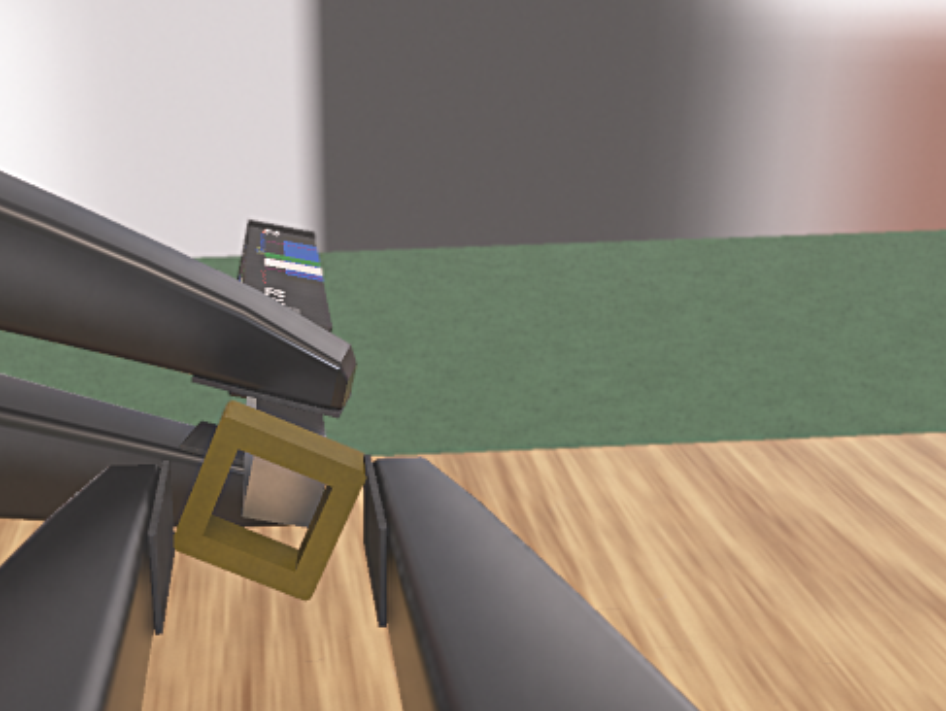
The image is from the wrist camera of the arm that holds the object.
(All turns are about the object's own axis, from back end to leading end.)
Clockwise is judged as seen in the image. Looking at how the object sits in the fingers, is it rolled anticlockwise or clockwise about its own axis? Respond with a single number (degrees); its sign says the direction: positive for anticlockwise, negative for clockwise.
-23
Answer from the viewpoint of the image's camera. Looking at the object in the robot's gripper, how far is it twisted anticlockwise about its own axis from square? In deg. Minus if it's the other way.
-23
